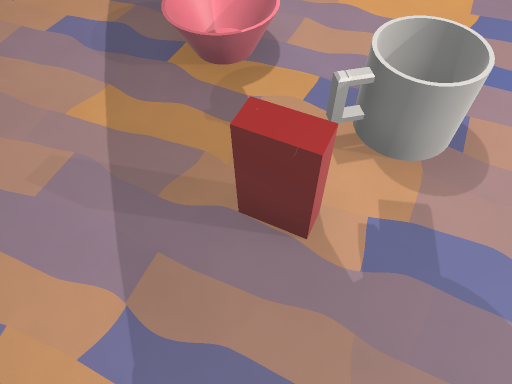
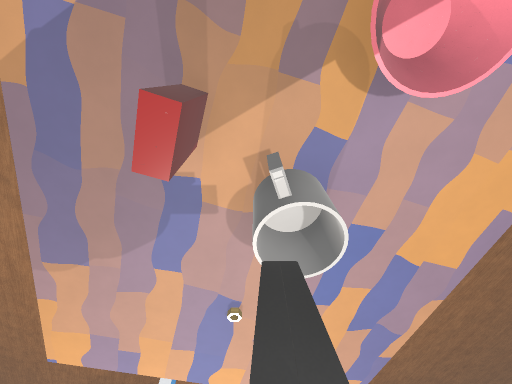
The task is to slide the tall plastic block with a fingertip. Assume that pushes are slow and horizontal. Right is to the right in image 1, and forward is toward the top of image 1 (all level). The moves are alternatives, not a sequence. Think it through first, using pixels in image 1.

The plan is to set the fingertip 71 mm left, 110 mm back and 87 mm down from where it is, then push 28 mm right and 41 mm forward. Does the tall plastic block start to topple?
Center of mass: (281, 174)
Path: (233, 189) to (284, 130)
The push is 86 mm up, and the edge of the base is 13 mm past the center of mass.
Tipping takes table friction over about 0.2, and most tables have more.
Answer: Yes

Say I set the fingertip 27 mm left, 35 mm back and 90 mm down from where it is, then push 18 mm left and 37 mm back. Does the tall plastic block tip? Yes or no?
Center of mass: (281, 174)
Path: (307, 95) to (281, 138)
The push is 82 mm up, and the edge of the base is 13 mm past the center of mass.
Tipping takes table friction over about 0.2, and most tables have more.
Answer: Yes
